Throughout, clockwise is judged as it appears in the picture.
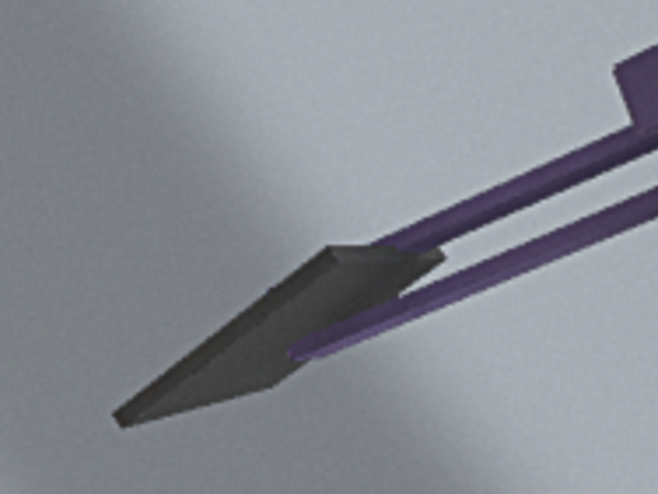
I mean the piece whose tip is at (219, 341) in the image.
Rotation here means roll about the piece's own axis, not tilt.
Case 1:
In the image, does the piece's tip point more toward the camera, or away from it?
Toward
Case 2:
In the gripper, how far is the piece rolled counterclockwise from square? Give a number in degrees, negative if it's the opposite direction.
14
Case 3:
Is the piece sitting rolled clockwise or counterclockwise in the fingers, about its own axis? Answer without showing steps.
Counterclockwise
